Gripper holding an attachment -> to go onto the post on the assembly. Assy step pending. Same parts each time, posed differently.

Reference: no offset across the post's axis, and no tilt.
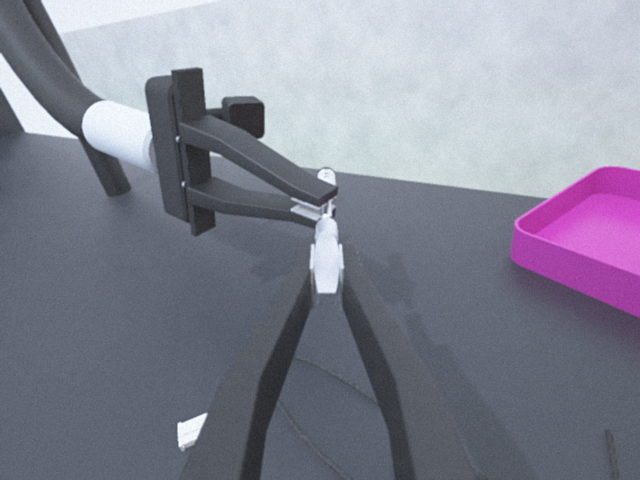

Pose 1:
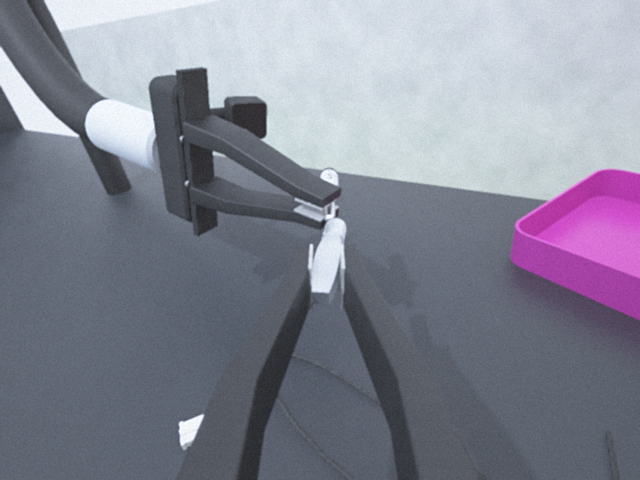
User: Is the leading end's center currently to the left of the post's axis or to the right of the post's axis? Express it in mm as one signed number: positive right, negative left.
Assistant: 3
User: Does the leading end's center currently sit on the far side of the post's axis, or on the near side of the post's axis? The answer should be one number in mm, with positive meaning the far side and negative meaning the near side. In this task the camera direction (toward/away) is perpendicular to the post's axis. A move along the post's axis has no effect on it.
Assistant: 0
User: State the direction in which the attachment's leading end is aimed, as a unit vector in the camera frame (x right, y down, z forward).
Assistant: [0.13, -0.49, 0.86]

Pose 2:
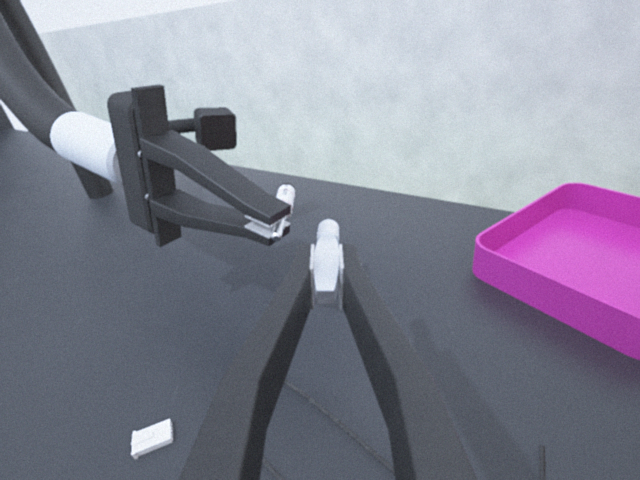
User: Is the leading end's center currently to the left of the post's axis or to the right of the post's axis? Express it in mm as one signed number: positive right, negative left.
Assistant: 29
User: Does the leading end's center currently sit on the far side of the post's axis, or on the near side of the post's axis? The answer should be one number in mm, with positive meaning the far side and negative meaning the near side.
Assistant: -16
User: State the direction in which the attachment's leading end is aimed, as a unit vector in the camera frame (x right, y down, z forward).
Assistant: [0.03, -0.47, 0.88]

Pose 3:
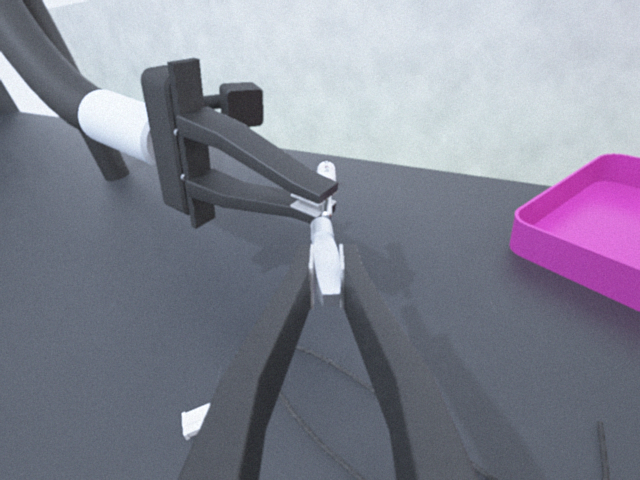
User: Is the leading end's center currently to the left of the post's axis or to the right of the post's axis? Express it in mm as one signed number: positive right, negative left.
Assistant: -3
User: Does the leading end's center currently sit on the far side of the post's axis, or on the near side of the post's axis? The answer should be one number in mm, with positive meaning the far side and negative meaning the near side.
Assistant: 0
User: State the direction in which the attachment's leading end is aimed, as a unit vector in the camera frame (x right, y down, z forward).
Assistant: [-0.07, -0.51, 0.85]

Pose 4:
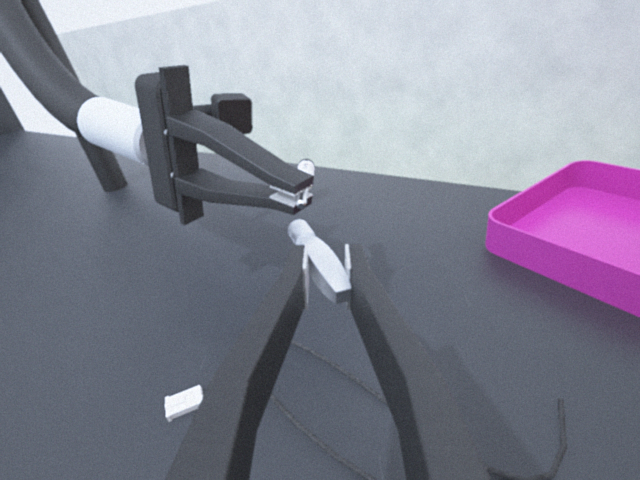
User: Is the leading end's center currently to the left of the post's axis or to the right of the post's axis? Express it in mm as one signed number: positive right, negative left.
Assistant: 0
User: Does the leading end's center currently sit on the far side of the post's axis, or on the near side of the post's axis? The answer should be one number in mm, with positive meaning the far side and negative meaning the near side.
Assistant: 0
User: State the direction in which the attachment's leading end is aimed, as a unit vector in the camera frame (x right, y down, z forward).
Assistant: [-0.35, -0.47, 0.81]

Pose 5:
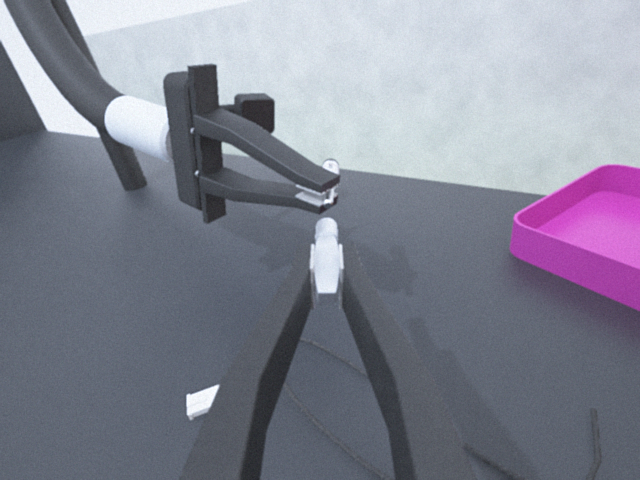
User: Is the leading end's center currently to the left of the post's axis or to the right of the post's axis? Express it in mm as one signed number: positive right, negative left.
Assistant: 0
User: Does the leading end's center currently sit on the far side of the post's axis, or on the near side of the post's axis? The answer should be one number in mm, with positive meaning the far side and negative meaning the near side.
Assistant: 1
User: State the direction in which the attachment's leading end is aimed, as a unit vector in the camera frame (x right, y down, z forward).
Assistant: [0.00, -0.50, 0.87]

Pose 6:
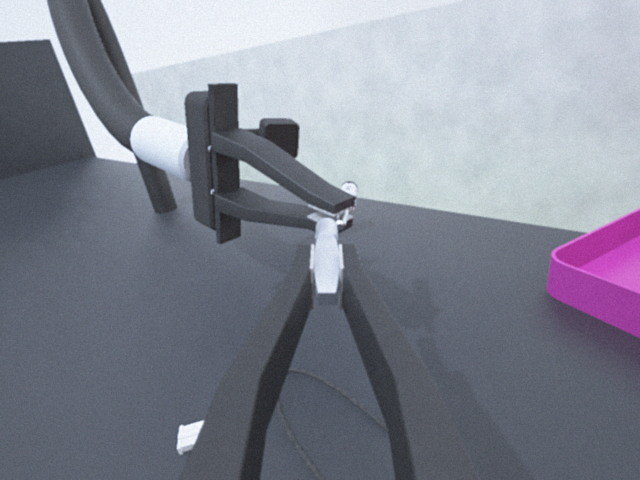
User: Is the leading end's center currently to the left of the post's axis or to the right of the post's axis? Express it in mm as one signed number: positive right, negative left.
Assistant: -7
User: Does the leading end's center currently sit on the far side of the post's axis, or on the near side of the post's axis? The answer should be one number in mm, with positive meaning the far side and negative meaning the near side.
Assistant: 0
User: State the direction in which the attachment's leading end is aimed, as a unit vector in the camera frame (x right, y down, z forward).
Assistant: [0.00, -0.50, 0.87]

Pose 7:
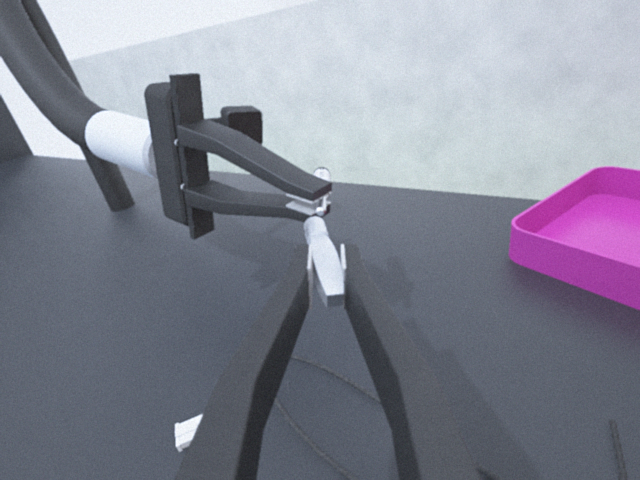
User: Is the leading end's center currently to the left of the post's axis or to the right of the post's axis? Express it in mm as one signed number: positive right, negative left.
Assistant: -3
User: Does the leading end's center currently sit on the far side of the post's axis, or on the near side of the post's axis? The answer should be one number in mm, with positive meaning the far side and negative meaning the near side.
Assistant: 2
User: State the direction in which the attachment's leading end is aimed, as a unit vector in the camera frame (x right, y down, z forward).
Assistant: [-0.16, -0.52, 0.84]
